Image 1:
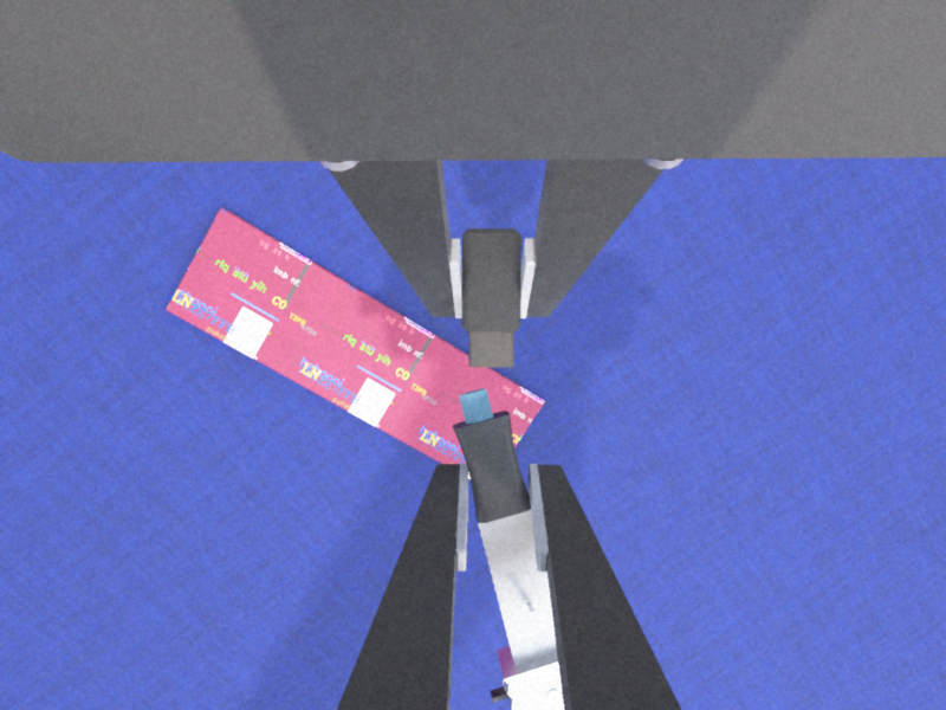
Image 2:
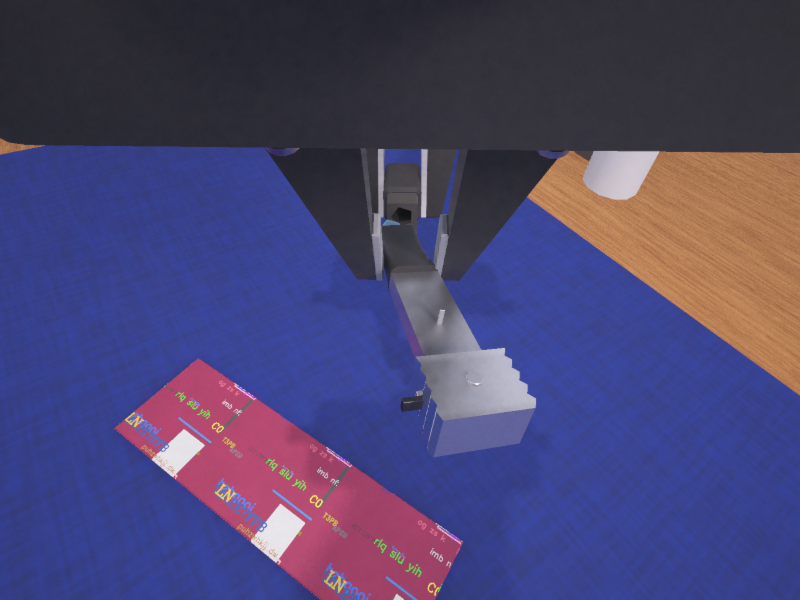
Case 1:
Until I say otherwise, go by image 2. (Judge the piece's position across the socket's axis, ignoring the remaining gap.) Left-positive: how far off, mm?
3.8 mm
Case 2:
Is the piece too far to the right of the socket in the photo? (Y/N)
N
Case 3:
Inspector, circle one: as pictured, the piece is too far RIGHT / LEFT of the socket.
Left
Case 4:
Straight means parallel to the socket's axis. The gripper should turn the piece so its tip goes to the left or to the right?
So the tip goes to the right.
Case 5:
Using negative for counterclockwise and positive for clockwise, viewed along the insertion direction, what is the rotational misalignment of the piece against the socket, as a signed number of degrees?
+6°
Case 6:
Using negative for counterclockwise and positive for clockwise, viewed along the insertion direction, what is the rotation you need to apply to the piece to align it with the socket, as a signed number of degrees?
-6°
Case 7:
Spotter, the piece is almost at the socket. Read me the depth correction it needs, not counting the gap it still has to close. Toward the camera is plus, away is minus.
+1.0 mm
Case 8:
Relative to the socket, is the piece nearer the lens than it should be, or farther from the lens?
Farther
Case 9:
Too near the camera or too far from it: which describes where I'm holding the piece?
Too far from it.
